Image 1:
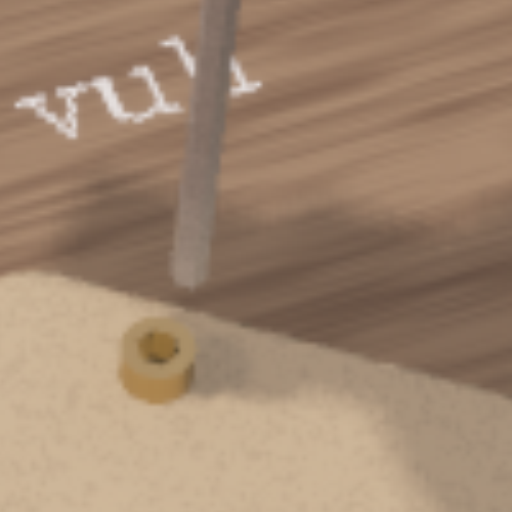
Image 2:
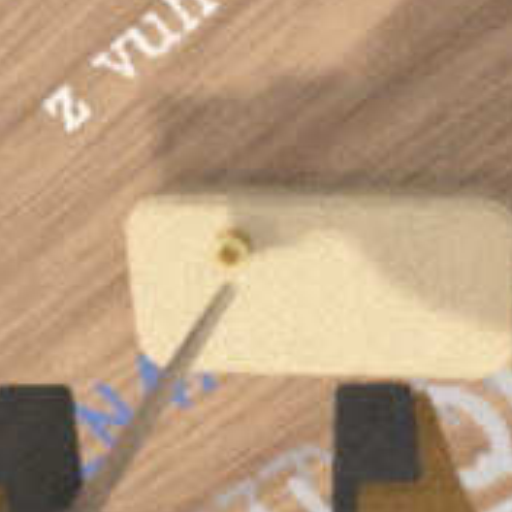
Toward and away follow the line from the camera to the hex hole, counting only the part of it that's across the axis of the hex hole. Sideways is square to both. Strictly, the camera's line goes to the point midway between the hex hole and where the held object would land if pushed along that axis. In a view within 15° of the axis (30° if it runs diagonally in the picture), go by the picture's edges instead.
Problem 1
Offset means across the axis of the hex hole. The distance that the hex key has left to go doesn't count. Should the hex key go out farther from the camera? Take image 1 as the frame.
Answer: Yes
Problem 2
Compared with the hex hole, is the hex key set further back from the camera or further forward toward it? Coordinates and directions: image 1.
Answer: Further forward
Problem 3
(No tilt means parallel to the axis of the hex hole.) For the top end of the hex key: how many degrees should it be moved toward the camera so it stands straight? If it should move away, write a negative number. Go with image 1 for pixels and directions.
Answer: +6.1°
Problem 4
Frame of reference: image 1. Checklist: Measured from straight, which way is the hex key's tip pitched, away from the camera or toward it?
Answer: The tip is pitched 6.1° toward the camera.
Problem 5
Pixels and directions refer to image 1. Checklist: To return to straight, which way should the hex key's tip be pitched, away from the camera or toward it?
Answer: The tip should be pitched 6.1° away from the camera.
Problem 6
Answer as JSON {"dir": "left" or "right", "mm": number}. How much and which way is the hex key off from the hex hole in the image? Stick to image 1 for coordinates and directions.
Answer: {"dir": "right", "mm": 2.5}
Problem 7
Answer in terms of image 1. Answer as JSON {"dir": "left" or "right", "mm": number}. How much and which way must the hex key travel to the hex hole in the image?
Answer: {"dir": "left", "mm": 2.5}
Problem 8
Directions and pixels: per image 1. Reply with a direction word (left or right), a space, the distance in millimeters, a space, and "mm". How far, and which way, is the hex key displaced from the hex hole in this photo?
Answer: right 2.5 mm
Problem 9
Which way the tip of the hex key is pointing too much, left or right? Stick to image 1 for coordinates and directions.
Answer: It points too much to the left.
